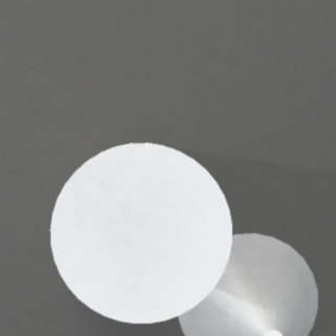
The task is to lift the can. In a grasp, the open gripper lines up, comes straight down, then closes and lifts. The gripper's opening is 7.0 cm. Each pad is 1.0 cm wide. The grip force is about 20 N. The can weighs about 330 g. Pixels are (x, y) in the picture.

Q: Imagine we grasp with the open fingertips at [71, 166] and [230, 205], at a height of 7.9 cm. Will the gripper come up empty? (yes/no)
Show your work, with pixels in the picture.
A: Way in: clear.
The fingers overlap it by 4.3 cm from their tips.
Width at the pads: 6.3 cm
Once gripped, the pads press on it about 5° from head-on.
Weight: about 330 g
Center of mass: [140, 216], 1.6 cm horizontally from the middle of where it's gripped
The pads can hold that.
Answer: no
